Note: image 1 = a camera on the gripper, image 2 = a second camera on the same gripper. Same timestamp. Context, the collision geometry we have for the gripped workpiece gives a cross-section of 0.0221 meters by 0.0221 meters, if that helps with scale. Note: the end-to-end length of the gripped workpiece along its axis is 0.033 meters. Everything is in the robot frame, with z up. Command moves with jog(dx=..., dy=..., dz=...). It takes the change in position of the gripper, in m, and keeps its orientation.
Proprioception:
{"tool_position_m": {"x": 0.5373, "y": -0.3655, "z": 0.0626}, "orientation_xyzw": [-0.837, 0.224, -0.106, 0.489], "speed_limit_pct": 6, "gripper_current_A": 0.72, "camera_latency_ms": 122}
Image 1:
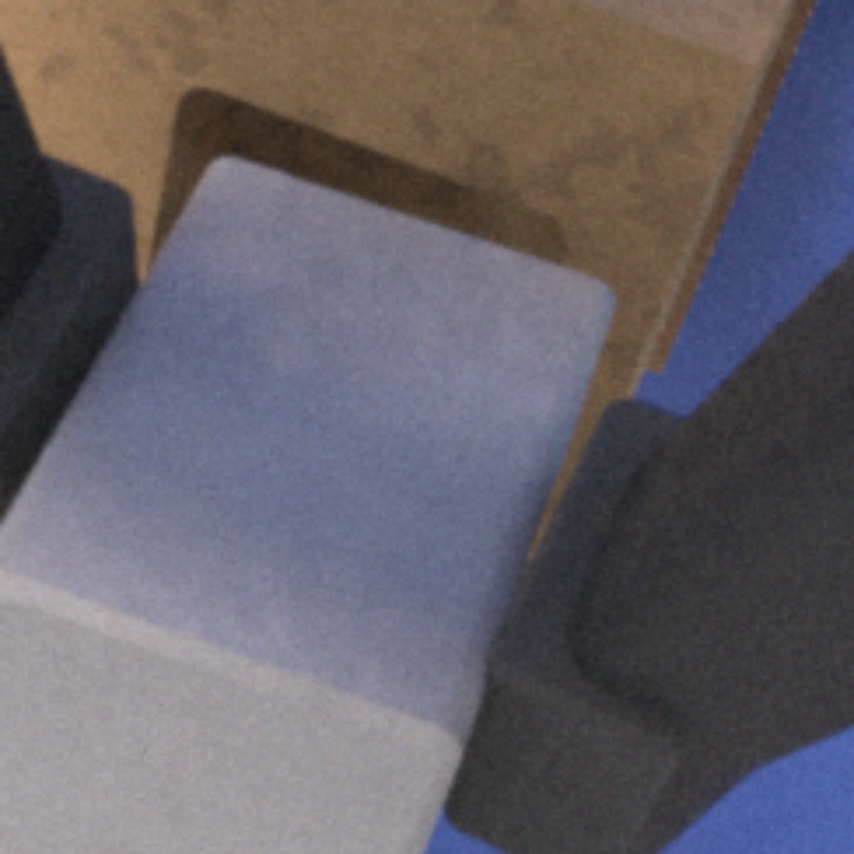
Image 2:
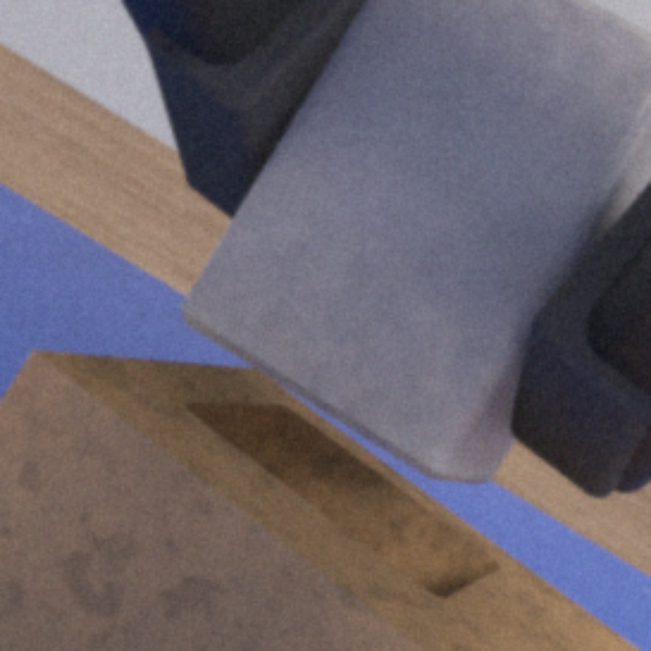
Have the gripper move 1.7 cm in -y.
jog(dx=0.0000, dy=-0.0170, dz=0.0000)
